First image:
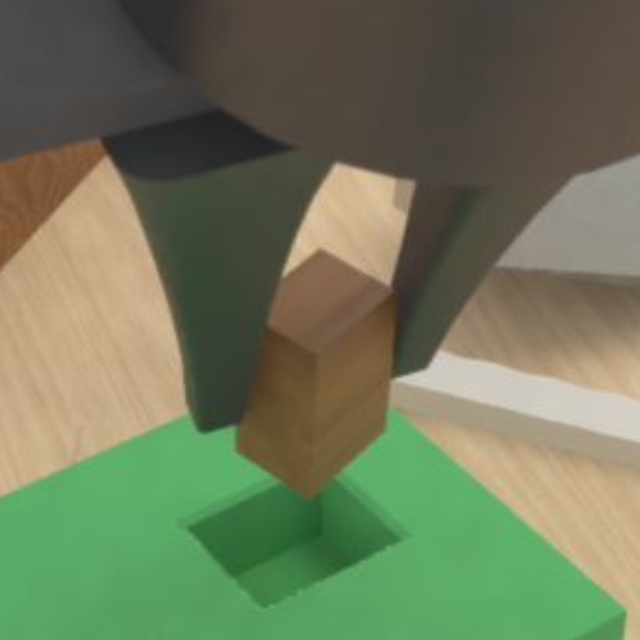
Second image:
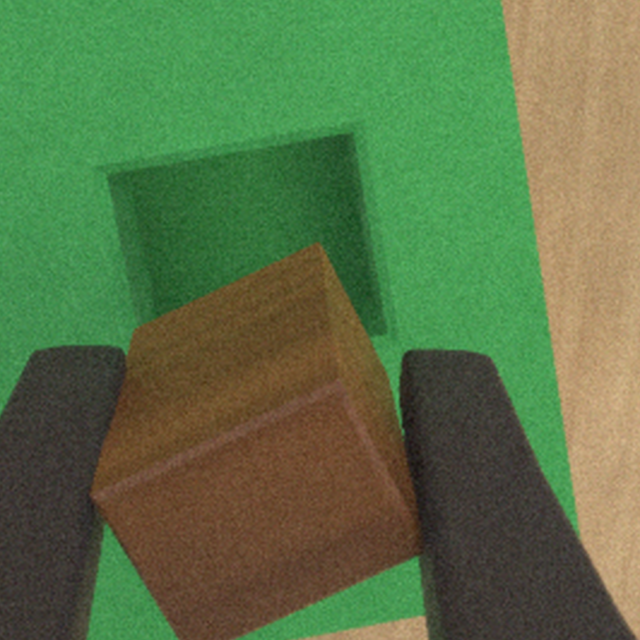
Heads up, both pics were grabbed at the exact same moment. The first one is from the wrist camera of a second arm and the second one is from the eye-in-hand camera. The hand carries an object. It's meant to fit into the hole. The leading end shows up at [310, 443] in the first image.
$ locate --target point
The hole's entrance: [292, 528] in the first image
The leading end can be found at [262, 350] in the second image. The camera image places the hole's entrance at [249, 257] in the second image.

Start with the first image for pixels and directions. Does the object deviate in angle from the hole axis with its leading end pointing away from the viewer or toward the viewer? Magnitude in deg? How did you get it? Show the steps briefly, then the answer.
If it were straight, the object would be seen about 49° from end-on
It's seen about 43° from end-on
Its back end leans 49 - 43 = 6° toward the viewer, so its leading end points away from the viewer
Answer: Away, 6 degrees

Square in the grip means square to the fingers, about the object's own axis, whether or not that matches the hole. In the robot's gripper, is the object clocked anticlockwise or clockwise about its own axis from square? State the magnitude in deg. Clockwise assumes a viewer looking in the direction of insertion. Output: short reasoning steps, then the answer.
Across its leading end, its midline runs from [276, 422] to [345, 465]
Square in the fingers, that would run from [293, 413] to [328, 474]
So it's rolled about 28° anticlockwise
Answer: Anticlockwise, 28 degrees

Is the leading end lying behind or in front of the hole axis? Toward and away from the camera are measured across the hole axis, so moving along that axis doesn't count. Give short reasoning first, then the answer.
Leading end at [310, 443], hole at [292, 528]
Gap along the axis ≈ 17.7 mm
Pushed straight in, it lands at [313, 542]
Its miss has a component of 14.4 px toward the viewer
Scale that way ≈ 5.03 px/mm
Offset = 14.4 / 5.03 = 2.9 mm
Answer: In front

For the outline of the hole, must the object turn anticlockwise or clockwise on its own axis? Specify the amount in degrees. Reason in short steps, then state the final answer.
Across its leading end, its midline runs from [276, 422] to [345, 465]
Matched to the hole, that would run from [285, 416] to [336, 471]
So it's rolled about 16° anticlockwise
Answer: Clockwise, 16 degrees

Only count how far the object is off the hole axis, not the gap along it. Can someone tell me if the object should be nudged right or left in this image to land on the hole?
It should be nudged left.

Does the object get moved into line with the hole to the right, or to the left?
left

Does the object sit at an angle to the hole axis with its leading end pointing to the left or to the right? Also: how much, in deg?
Left, 3 degrees

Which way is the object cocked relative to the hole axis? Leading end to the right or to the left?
Left
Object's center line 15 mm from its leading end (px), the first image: [315, 361]
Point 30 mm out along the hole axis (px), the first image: [286, 356]
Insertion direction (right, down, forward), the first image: [0.06, 0.76, 0.65]
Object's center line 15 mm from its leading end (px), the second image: [262, 441]
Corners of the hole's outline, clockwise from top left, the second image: [105, 176], [354, 133], [388, 336], [146, 380]
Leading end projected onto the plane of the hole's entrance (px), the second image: [264, 297]
